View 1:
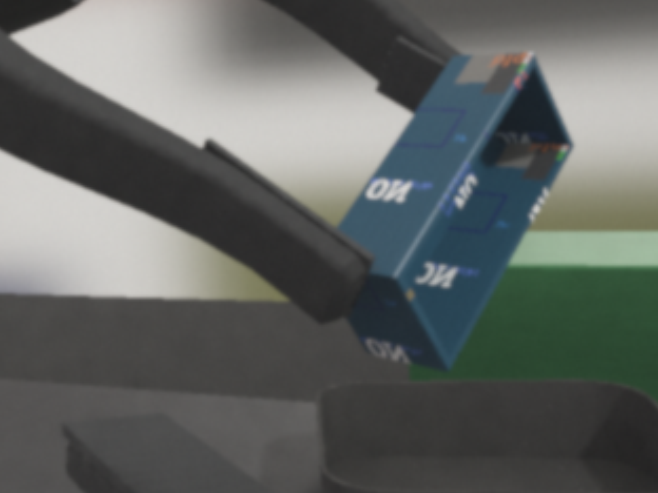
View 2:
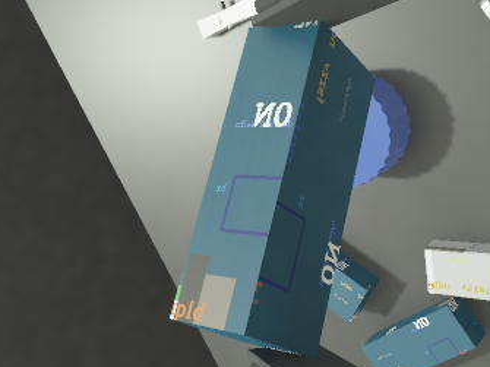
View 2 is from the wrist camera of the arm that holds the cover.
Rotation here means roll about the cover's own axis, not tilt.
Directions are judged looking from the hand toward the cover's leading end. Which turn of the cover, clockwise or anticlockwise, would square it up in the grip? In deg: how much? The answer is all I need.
anticlockwise, 21°
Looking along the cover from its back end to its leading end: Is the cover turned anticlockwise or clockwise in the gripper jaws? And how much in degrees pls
clockwise, 21°
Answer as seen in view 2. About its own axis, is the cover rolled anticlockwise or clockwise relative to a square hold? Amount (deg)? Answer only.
clockwise, 21°
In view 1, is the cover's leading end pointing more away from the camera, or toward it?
toward
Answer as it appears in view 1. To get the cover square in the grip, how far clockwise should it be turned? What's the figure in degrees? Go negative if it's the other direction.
21
